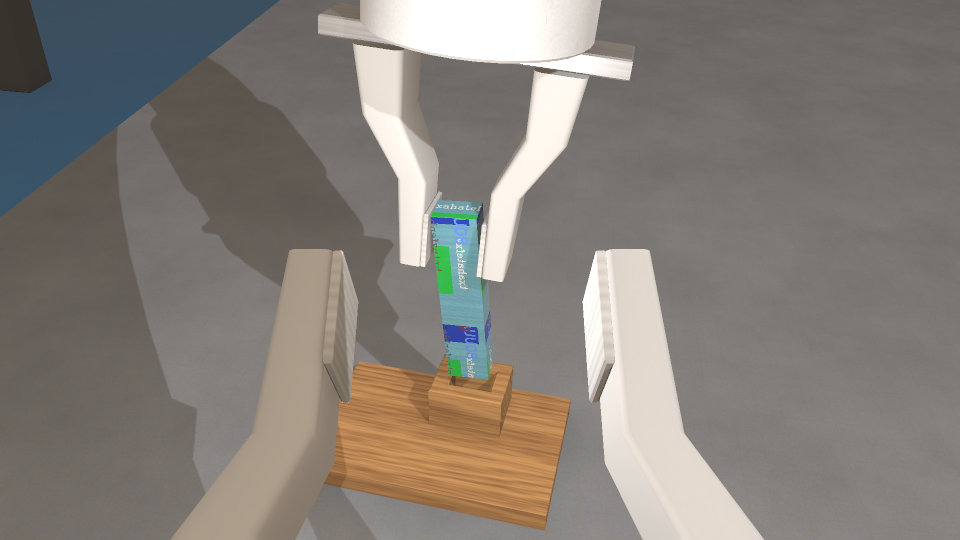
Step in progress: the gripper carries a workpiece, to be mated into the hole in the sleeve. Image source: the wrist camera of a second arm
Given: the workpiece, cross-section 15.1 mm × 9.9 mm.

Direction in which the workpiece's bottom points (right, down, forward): [0.06, 0.79, 0.61]
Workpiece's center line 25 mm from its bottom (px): [466, 318]
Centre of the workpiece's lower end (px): [471, 368]
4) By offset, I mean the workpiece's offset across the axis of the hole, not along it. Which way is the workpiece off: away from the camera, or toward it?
toward
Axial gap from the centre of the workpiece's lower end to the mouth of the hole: 7.1 mm
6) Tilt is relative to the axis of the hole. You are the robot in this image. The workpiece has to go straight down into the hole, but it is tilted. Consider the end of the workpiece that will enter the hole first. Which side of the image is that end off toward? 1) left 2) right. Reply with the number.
2
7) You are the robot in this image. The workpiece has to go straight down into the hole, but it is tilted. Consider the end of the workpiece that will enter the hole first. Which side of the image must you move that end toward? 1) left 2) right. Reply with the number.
1
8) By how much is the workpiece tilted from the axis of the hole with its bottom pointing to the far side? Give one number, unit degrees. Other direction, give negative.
3.9
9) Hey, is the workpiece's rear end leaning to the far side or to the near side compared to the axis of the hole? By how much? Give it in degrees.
3.9° to the near side
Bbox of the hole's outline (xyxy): [448, 365, 494, 390]
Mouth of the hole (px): [471, 377]
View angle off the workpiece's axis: 45.6°
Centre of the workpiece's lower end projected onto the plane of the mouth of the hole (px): [470, 382]
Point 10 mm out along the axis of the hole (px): [472, 357]
